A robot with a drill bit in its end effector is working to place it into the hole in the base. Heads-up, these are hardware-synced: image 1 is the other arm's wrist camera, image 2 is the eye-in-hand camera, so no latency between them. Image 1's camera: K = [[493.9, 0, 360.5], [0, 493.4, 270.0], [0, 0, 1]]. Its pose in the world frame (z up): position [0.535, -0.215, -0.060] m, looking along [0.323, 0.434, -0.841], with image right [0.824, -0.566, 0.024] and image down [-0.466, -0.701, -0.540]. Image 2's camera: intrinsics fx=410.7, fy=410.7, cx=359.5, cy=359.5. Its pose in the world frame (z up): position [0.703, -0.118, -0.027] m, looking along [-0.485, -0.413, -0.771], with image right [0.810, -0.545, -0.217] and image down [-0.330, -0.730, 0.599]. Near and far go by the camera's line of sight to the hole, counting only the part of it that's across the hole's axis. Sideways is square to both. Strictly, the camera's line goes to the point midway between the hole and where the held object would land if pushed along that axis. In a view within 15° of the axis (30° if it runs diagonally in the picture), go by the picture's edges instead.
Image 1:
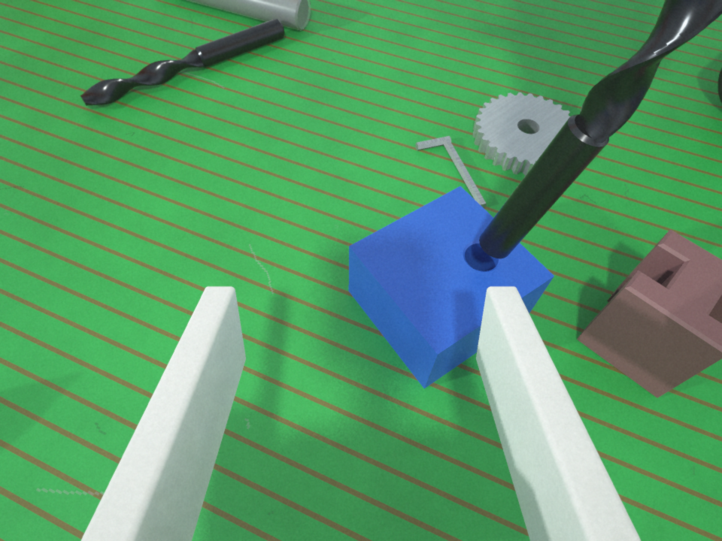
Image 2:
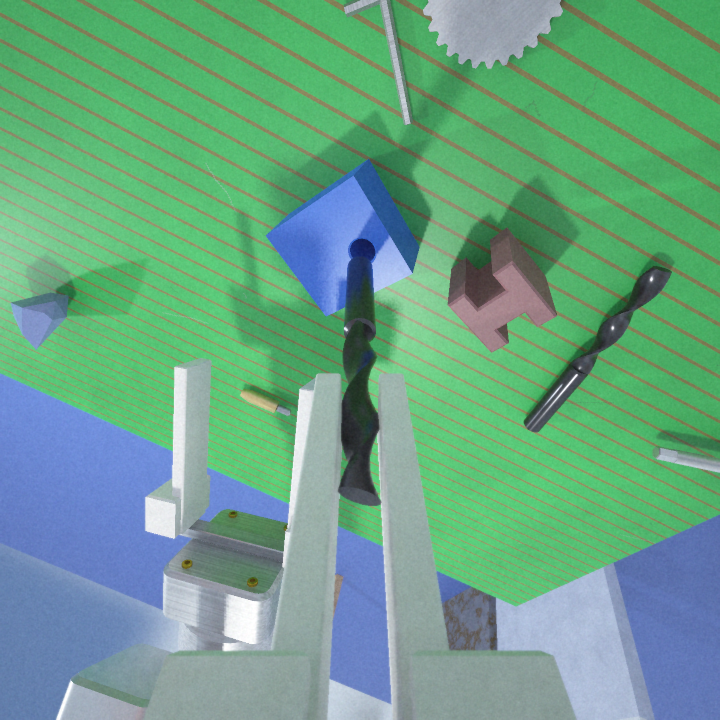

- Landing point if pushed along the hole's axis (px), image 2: (364, 258)
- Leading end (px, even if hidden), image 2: (359, 267)
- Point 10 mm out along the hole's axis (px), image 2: (357, 260)
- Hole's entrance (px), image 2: (362, 251)
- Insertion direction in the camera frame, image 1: [-0.02, 0.54, 0.84]
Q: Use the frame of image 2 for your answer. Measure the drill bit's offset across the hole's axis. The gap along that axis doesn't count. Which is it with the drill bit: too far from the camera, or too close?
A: Too far from the camera, 2 mm.
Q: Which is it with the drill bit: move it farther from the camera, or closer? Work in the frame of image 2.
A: Move it closer to the camera, 2 mm.
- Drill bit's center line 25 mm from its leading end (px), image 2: (359, 294)
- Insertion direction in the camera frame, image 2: [0.22, -0.60, 0.77]
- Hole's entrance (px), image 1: (482, 255)
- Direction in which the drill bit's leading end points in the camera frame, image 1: [-0.24, 0.52, 0.82]
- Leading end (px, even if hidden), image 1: (493, 246)
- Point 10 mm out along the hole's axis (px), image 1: (489, 238)
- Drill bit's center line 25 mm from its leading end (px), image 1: (532, 198)
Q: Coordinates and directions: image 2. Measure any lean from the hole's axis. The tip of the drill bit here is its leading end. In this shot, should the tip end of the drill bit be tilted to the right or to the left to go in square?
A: It should be tilted to the right.
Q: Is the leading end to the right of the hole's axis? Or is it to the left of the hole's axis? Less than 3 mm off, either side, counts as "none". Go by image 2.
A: none
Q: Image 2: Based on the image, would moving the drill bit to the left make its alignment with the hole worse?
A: No
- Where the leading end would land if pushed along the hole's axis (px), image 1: (486, 262)
